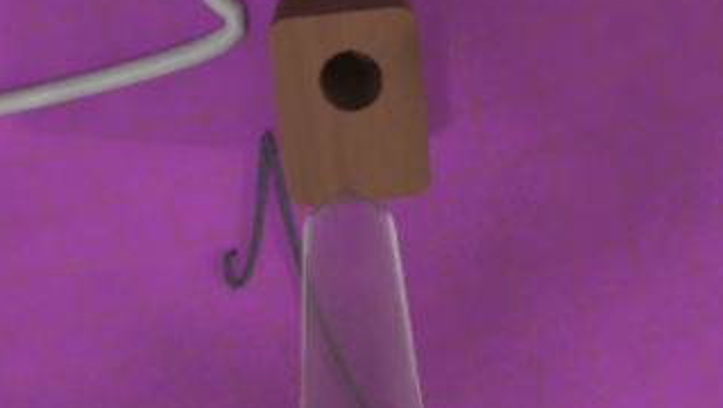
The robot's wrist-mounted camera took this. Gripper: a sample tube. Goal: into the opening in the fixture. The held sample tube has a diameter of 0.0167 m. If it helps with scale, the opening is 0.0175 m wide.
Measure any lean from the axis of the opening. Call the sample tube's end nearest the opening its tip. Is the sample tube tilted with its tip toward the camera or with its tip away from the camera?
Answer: It's tilted 5° with its tip toward the camera.
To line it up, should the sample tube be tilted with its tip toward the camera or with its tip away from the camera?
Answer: Tilt it 5° with its tip away from the camera.
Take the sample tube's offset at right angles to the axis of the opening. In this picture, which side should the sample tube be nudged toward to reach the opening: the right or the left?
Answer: It should be nudged toward the right.
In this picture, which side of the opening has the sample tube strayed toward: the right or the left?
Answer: It has strayed toward the left.
